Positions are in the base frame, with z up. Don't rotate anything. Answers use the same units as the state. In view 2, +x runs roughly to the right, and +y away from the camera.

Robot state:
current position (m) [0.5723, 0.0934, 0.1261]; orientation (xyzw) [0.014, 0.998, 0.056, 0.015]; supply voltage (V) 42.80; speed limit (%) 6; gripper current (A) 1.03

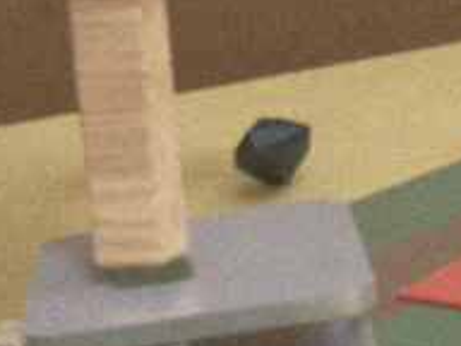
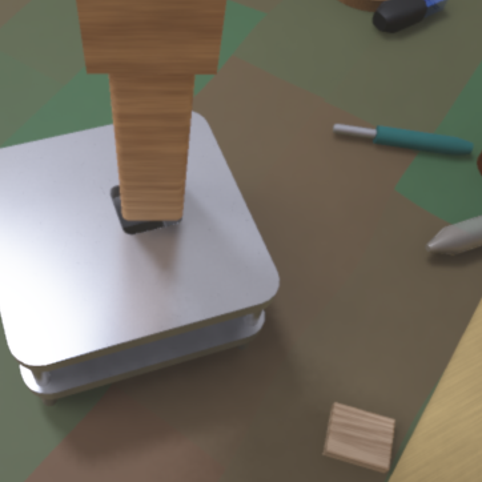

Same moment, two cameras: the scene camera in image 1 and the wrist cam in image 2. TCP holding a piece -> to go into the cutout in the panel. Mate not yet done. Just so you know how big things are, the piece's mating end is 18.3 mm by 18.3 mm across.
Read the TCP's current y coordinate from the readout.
0.0934 m

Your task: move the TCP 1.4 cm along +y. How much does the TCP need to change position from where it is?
[0.0000, 0.0140, 0.0000]

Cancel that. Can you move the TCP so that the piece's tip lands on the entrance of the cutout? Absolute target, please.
[0.5703, 0.0929, 0.1221]

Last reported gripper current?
1.03 A
